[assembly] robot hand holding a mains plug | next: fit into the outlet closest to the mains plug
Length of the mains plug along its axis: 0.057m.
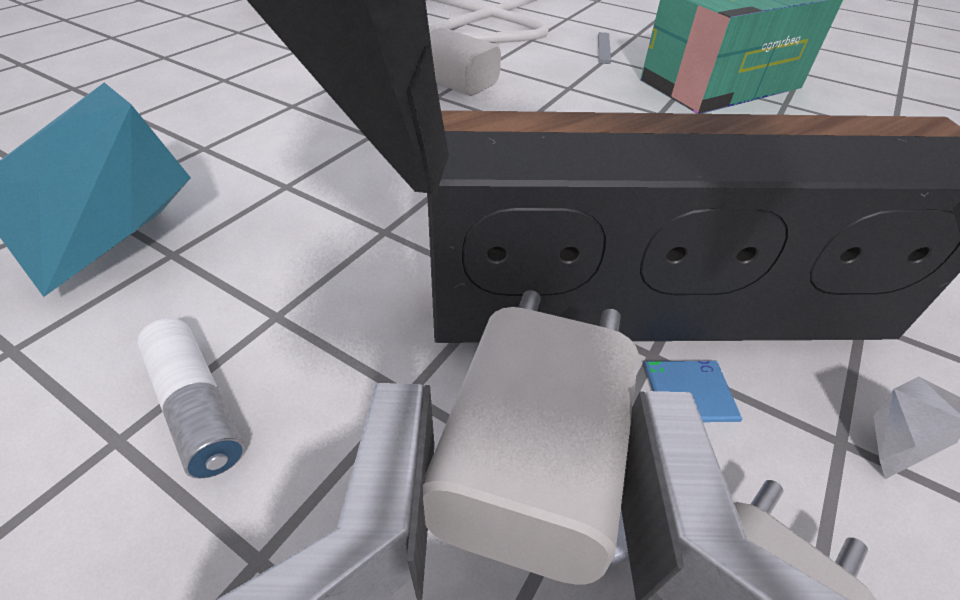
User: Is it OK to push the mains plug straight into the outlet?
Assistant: No. Tilt the mains plug's rear end 18.2 degrees to the right and 6.2 degrees further from the camera, pivoting on its leading end. Move the mains plug 6.8 mm to the left and 2.2 mm nearer to the camera. Then slide it straight in.
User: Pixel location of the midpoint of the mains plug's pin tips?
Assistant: x=571, y=304
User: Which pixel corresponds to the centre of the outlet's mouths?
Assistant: x=533, y=255
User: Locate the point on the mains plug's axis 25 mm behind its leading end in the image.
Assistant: x=549, y=386
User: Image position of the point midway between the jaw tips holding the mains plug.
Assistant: x=528, y=420
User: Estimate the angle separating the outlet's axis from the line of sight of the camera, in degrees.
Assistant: 41.2
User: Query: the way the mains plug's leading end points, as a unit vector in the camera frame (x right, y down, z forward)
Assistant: [0.29, -0.66, 0.69]
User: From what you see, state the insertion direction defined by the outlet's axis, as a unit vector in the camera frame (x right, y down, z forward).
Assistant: [-0.03, -0.71, 0.70]
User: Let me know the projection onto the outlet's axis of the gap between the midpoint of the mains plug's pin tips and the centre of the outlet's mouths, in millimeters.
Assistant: 17.7
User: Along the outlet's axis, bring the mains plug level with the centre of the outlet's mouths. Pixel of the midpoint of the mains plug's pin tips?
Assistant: x=560, y=256
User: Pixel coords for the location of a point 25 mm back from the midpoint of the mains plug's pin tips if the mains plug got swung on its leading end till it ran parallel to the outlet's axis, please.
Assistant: x=590, y=392
